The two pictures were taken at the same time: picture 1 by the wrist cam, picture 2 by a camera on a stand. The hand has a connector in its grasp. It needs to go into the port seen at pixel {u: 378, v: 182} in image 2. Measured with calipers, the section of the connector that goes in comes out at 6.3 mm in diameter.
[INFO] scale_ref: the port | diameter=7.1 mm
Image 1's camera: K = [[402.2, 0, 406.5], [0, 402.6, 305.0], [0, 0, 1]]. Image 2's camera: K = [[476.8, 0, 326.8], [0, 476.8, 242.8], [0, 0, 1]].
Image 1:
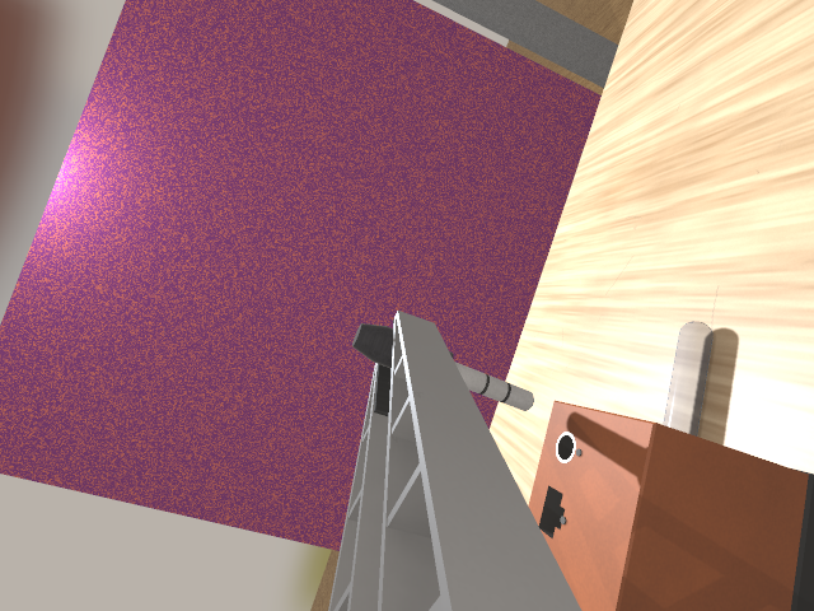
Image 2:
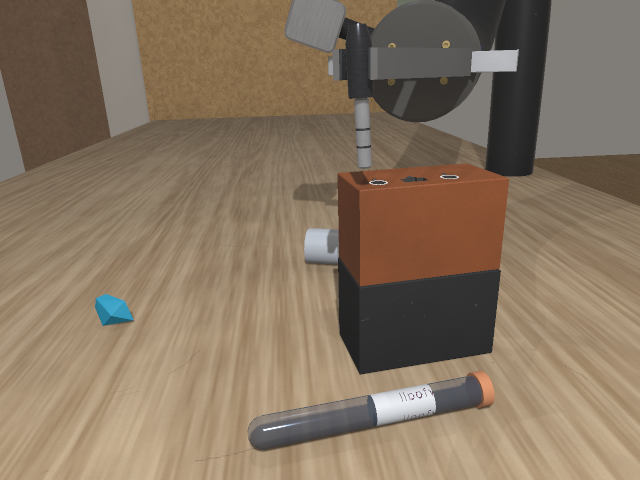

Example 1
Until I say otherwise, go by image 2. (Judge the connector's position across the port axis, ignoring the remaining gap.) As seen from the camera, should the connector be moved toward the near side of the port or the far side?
far
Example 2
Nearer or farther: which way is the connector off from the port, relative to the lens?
Nearer
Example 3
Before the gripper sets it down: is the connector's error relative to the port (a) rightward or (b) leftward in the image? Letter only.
b
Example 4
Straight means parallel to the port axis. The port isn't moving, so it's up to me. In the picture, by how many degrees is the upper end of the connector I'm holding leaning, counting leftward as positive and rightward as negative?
3°
